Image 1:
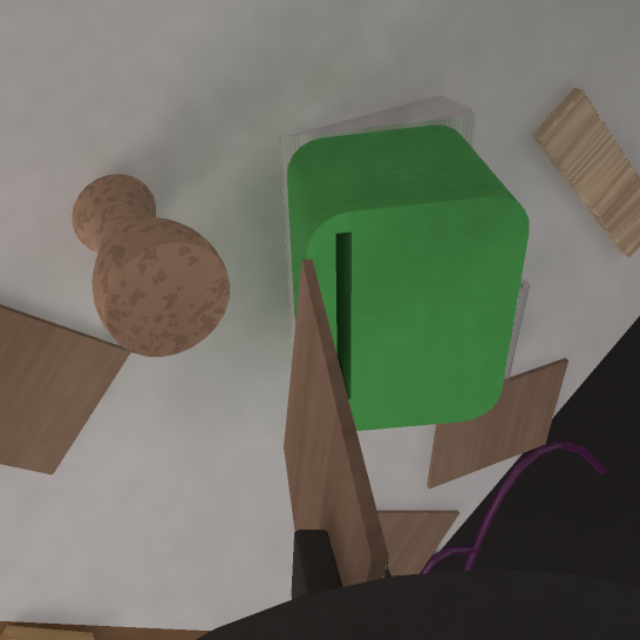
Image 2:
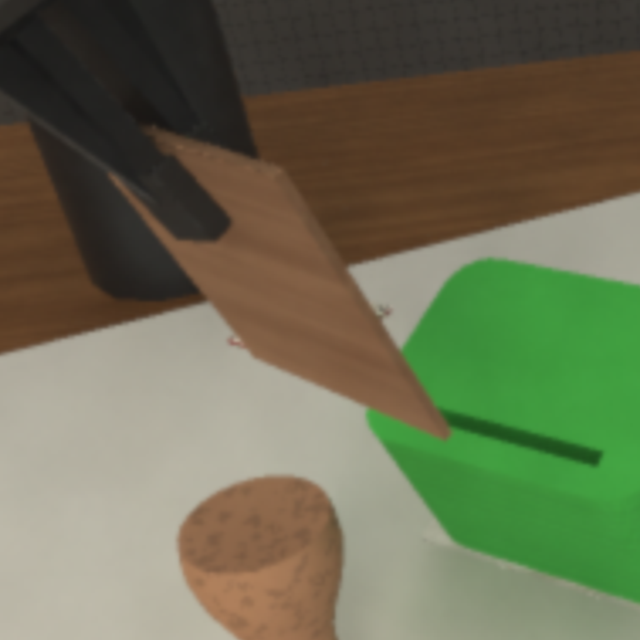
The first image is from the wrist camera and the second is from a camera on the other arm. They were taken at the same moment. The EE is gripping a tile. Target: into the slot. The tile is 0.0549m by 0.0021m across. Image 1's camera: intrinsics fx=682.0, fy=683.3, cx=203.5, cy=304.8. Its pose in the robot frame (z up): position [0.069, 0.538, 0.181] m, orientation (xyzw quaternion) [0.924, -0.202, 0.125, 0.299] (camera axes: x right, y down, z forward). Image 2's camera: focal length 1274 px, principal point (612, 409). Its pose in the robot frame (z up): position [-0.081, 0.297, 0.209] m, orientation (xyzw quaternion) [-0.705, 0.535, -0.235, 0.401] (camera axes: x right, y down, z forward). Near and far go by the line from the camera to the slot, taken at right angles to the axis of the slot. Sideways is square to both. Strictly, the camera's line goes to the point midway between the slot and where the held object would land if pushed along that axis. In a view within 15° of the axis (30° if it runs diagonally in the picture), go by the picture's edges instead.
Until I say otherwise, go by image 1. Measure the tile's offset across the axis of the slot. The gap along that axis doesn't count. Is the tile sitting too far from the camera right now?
No

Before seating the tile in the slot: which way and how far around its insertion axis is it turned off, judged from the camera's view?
clockwise 7.0°
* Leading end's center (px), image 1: (296, 362)
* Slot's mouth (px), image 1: (343, 323)
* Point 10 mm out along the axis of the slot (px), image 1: (350, 346)
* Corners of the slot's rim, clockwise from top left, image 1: (335, 233), (351, 231), (350, 399), (337, 400)
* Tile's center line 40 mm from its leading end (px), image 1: (321, 505)
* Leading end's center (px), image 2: (348, 393)
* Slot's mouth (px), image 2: (489, 429)
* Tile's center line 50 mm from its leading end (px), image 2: (224, 222)
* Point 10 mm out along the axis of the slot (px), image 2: (473, 403)
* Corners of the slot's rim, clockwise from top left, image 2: (392, 395), (604, 451), (596, 466), (384, 409)
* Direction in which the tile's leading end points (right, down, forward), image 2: [0.26, 0.58, 0.77]
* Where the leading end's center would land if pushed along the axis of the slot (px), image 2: (406, 473)
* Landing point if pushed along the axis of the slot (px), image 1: (283, 289)

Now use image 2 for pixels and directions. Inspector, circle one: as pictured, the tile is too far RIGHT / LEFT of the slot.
Left

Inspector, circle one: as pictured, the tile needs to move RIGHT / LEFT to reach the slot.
Right
